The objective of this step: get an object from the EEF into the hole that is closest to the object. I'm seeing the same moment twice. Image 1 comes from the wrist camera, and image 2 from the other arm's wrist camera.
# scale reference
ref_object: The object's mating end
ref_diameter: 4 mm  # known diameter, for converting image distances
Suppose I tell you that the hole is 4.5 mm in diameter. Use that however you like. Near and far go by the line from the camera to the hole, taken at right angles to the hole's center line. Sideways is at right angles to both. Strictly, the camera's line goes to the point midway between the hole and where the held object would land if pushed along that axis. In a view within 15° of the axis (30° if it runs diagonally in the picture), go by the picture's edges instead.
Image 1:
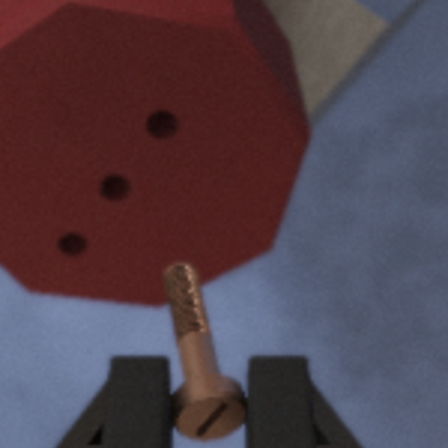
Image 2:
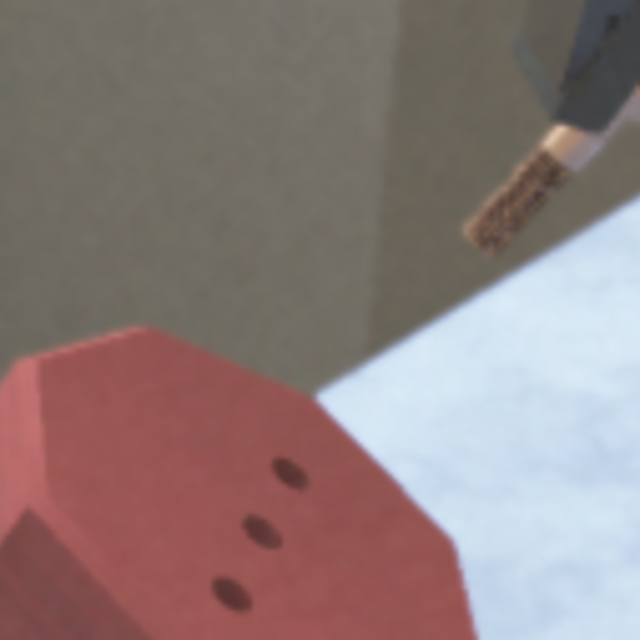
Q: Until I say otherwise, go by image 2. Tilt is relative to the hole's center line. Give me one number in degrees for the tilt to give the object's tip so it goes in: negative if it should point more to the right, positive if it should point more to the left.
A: -5°
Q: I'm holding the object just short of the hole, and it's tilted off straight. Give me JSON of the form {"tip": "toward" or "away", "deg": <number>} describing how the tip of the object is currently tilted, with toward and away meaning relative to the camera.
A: {"tip": "toward", "deg": 3}
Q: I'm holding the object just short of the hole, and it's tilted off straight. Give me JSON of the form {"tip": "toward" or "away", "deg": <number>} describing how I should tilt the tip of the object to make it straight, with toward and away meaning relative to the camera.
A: {"tip": "away", "deg": 3}
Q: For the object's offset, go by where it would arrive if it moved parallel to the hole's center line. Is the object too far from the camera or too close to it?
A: Too far from the camera, by 0.9 mm.
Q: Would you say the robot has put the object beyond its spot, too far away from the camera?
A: Yes
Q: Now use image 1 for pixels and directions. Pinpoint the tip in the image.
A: (180, 275)
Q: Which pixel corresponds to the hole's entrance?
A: (162, 125)
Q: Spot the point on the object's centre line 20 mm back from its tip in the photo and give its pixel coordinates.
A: (209, 410)
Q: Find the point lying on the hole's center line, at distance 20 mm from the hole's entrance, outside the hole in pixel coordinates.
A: (168, 219)
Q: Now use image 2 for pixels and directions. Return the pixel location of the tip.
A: (480, 240)
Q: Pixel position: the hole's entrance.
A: (290, 473)
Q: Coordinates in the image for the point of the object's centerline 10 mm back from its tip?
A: (554, 162)
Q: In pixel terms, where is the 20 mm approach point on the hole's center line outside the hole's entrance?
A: (408, 324)
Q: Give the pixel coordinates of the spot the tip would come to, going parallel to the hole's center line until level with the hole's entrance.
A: (296, 472)
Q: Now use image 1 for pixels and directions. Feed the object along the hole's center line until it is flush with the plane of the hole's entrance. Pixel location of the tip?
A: (169, 122)
